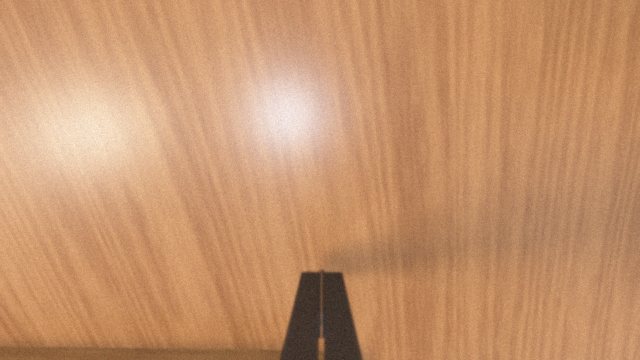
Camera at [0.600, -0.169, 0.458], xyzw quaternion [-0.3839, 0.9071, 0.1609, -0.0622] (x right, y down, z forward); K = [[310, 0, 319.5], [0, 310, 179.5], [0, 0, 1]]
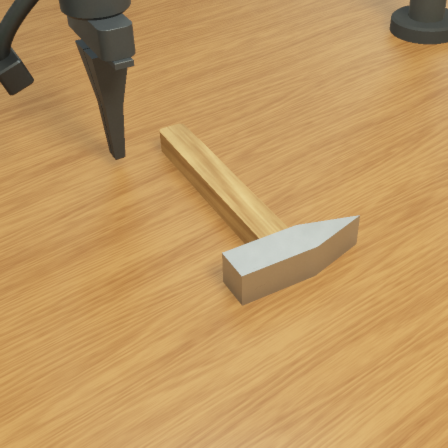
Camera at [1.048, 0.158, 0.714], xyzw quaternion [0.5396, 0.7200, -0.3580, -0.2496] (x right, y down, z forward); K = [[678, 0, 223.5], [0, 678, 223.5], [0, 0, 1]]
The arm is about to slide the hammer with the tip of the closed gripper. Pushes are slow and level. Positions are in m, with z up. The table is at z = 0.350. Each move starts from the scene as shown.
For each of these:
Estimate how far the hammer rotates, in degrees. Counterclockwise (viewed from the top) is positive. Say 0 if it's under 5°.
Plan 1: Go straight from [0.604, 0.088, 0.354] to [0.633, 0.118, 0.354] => -24
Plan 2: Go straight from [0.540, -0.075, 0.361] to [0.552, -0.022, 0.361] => -8
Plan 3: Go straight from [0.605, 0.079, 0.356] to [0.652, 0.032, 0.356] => 43
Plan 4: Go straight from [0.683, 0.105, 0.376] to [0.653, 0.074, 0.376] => 0
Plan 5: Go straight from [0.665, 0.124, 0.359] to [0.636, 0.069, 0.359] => 19
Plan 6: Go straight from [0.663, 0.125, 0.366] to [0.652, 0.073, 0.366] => 0
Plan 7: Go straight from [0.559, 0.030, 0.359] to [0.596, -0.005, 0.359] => 22
